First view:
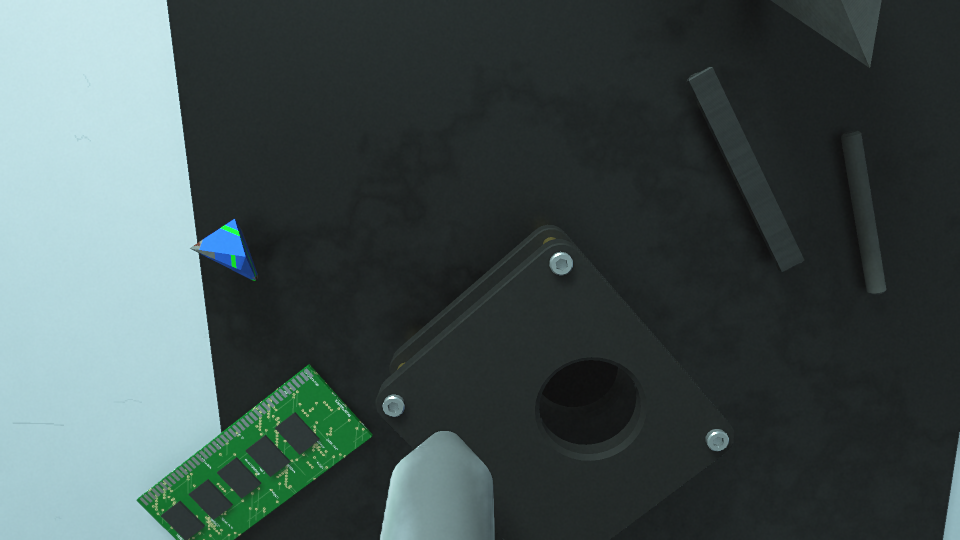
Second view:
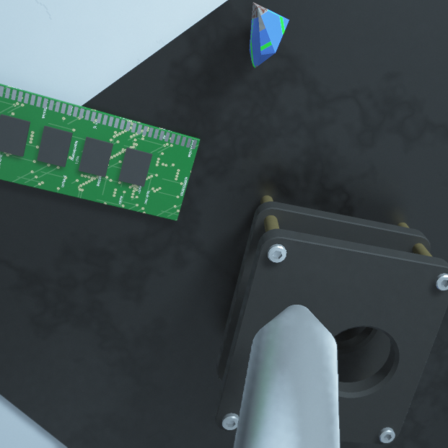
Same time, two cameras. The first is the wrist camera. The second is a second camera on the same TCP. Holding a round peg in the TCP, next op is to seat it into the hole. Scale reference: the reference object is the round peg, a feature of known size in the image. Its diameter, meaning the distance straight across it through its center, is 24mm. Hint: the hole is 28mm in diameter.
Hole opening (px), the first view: (590, 410)
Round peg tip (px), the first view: (444, 444)
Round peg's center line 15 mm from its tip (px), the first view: (441, 488)
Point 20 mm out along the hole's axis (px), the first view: (604, 446)
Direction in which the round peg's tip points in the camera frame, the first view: [0.00, -0.42, 0.91]
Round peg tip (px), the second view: (296, 316)
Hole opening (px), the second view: (358, 362)
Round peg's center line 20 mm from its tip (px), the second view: (293, 366)
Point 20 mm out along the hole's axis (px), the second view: (372, 403)
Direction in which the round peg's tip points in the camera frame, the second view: [0.00, -0.42, 0.91]
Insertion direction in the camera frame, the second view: [-0.18, -0.31, 0.94]
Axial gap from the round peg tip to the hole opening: 14 mm
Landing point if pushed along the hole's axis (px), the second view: (291, 291)
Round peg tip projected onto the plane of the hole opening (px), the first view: (448, 418)
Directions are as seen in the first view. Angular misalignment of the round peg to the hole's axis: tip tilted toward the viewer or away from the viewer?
Toward
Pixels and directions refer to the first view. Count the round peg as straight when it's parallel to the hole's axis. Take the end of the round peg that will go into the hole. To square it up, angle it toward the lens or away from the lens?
Away from the lens
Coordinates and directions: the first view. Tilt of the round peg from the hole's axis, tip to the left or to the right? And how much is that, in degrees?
1° right
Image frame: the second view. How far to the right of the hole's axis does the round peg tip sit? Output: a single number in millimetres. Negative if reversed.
-15
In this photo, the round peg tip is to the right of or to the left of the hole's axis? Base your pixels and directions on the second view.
Left
